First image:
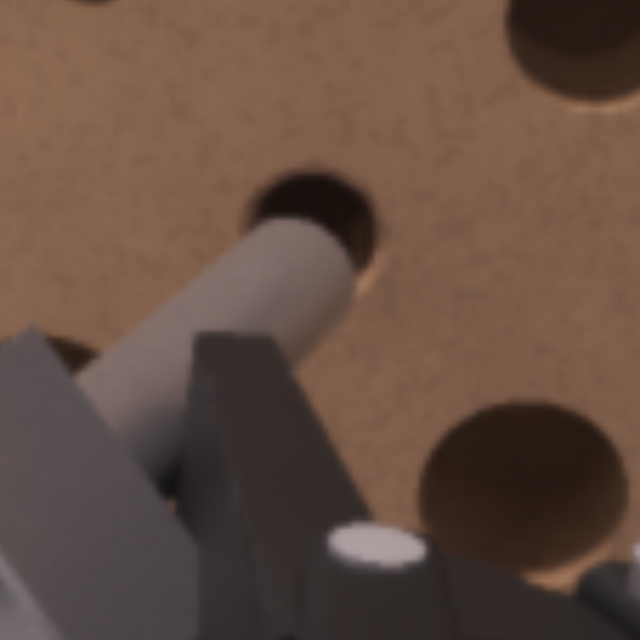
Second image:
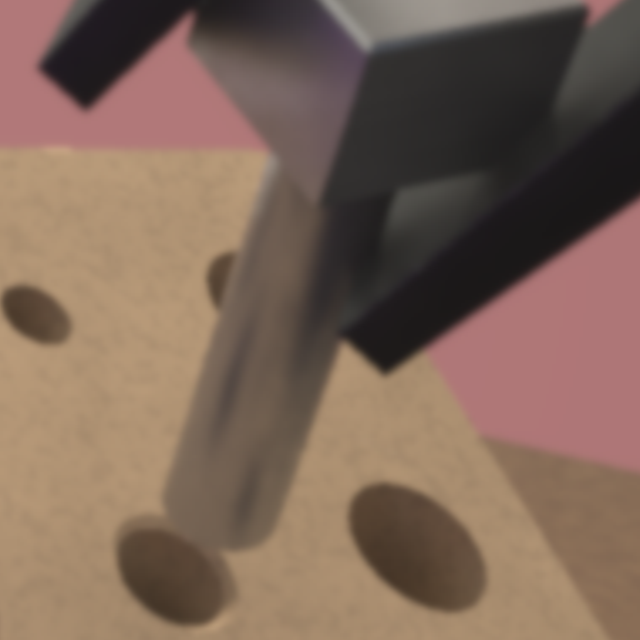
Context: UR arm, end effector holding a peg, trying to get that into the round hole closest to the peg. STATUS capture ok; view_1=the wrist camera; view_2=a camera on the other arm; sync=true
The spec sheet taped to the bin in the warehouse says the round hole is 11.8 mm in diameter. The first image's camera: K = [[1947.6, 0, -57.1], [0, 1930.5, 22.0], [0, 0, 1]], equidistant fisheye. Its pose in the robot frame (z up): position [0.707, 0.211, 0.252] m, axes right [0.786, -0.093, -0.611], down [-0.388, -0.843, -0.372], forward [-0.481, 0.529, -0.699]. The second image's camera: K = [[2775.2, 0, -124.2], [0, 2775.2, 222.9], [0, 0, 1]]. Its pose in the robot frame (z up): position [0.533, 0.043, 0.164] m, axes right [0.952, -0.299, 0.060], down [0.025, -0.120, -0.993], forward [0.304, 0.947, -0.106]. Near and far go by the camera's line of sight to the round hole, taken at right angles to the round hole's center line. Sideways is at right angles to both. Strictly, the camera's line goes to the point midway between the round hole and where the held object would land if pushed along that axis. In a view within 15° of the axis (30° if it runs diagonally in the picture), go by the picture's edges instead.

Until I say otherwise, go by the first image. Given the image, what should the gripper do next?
Swing the peg's back end 14° right and 7° to the near side, pivoting on its tip. Move the peg 0.6 mm right and 0.8 mm to the near side. Then push it straight in.
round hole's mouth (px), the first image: (312, 238)
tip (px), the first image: (294, 280)
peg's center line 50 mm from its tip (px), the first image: (14, 534)
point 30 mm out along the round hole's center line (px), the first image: (281, 350)
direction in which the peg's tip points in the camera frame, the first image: [0.51, -0.22, 0.83]
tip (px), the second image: (220, 506)
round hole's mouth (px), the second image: (174, 571)
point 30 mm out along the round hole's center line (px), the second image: (335, 372)
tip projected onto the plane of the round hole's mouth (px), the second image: (167, 572)
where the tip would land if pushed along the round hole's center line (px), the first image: (304, 245)
